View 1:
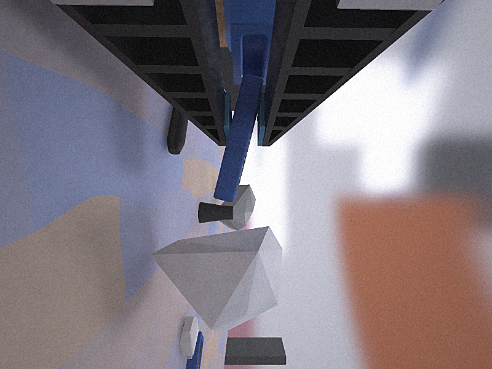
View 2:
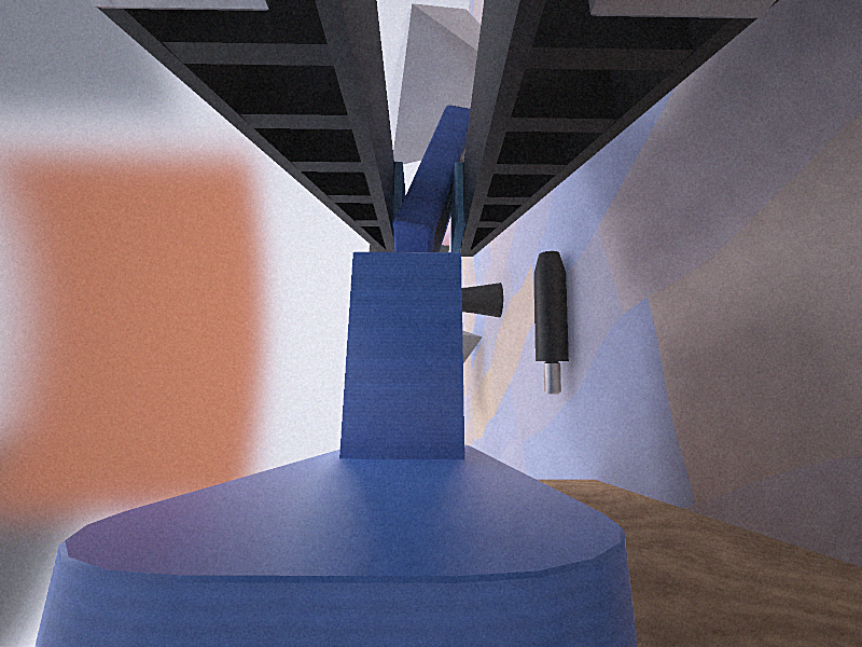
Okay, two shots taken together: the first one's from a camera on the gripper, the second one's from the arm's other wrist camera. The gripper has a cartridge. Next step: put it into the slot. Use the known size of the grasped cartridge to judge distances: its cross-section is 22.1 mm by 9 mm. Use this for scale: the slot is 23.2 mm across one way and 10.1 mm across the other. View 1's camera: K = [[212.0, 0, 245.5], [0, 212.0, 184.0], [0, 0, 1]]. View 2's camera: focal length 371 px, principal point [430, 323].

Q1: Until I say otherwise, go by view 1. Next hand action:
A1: Swing the cartridge's back end 15° right and 18° toward the camera, pivoting on its tip. Shift the cartridge 6.2 mm toward the camera. Then guide it straight in.
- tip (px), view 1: [253, 85]
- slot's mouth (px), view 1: [253, 59]
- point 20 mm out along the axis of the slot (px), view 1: [253, 97]
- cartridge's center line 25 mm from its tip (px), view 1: [240, 137]
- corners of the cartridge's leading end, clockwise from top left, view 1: [244, 73], [262, 77], [260, 95], [246, 91]
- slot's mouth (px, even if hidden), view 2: [410, 283]
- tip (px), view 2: [411, 259]
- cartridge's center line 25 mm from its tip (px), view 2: [435, 197]
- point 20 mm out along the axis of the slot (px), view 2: [412, 205]
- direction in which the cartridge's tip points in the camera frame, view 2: [-0.24, 0.80, -0.55]
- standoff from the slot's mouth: 8.8 mm
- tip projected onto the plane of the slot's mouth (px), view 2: [410, 293]
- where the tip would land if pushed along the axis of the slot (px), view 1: [253, 70]
